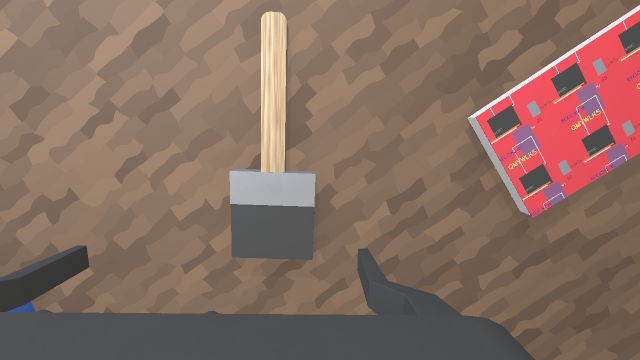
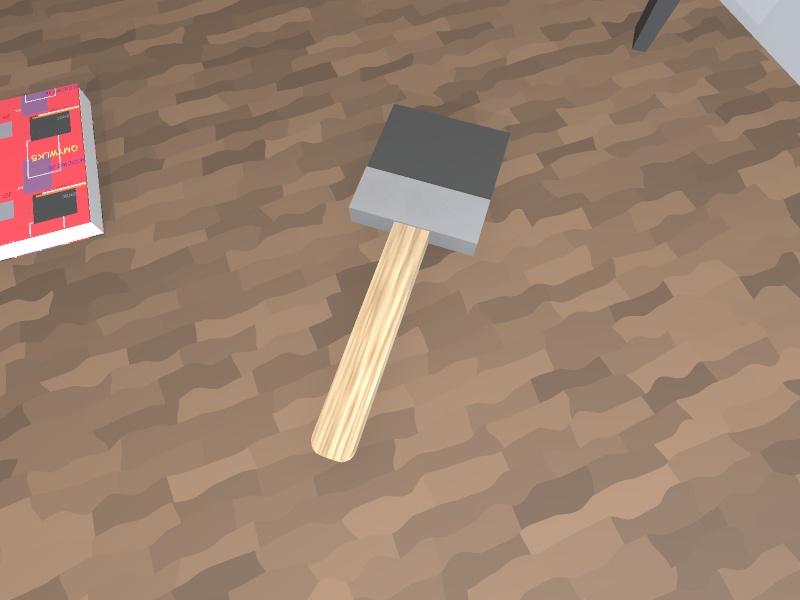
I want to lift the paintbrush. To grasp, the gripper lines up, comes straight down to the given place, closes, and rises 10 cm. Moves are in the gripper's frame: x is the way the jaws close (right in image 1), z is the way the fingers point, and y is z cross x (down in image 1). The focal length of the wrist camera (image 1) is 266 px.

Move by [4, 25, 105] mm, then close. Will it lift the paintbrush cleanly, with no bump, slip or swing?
Yes

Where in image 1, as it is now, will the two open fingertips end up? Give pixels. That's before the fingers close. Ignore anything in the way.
[207, 226] and [342, 228]

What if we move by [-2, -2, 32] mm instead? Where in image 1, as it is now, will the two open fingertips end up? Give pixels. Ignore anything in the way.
[135, 225] and [344, 227]
